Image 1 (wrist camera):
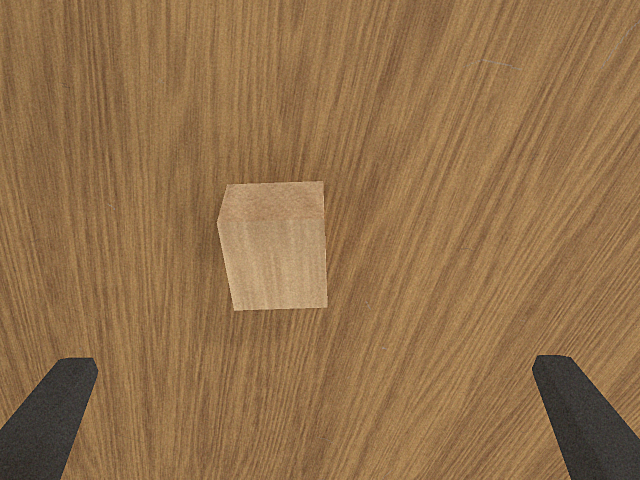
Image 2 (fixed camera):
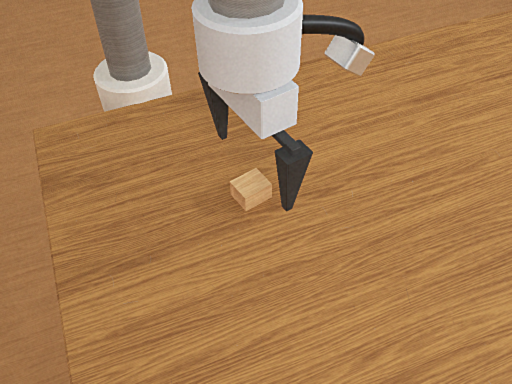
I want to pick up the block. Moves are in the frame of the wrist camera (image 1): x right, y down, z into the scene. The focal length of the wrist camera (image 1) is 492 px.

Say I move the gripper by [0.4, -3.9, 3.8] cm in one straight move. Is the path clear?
No.

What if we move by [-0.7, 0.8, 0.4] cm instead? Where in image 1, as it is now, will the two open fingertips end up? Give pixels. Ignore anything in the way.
[74, 395] and [498, 393]

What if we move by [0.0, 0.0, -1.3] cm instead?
[66, 380] and [562, 378]
